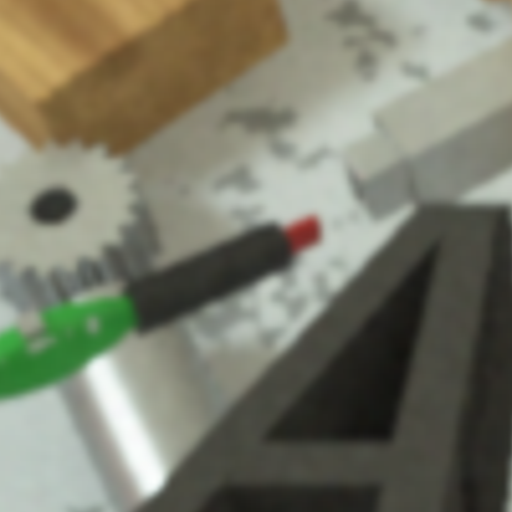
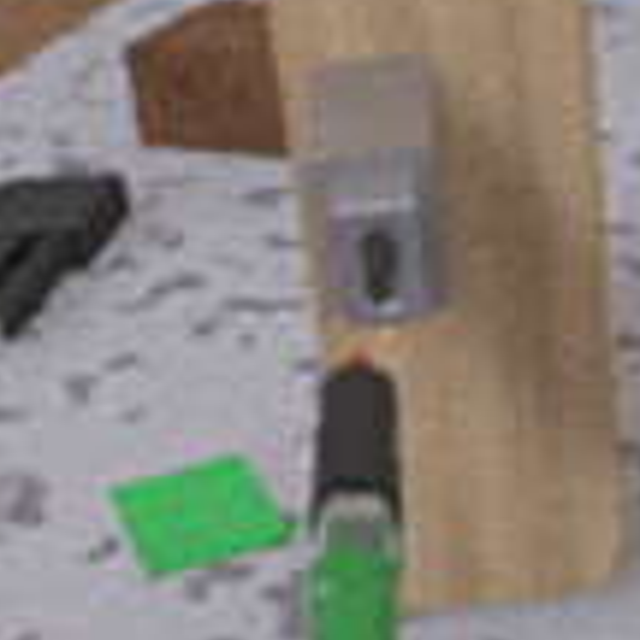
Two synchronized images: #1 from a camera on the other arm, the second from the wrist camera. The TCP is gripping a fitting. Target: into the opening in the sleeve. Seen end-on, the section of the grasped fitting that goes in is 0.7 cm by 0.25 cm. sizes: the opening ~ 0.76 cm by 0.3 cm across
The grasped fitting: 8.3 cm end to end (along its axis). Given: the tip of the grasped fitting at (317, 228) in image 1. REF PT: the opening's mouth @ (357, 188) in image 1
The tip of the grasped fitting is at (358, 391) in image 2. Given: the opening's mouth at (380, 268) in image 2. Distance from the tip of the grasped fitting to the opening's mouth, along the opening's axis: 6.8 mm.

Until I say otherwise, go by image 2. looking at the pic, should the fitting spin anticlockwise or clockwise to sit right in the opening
anticlockwise
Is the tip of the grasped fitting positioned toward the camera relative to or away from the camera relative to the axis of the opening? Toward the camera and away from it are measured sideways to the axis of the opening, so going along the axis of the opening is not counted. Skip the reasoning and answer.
Away
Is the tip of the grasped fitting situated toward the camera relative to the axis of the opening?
No
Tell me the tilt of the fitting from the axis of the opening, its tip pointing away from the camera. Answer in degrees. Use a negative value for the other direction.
8
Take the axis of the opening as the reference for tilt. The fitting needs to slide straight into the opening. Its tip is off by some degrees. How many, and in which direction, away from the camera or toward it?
8 degrees, away from the camera.
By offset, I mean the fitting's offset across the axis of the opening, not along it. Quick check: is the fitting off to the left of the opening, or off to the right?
It's off to the left.
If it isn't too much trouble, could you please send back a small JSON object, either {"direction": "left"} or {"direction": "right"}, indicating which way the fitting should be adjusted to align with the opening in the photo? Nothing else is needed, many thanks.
{"direction": "right"}
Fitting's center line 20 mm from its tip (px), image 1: (200, 281)
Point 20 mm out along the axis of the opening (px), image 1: (240, 251)
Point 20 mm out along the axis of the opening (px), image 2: (384, 373)
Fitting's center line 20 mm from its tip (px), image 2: (357, 479)
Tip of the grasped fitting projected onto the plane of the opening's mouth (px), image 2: (358, 355)
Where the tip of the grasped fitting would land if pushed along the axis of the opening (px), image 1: (355, 207)
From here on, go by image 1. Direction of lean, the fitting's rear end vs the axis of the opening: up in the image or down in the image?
Up
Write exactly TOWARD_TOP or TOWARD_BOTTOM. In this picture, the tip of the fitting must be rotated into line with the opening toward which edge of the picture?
TOWARD_TOP
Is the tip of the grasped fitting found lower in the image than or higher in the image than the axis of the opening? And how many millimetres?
2 mm lower
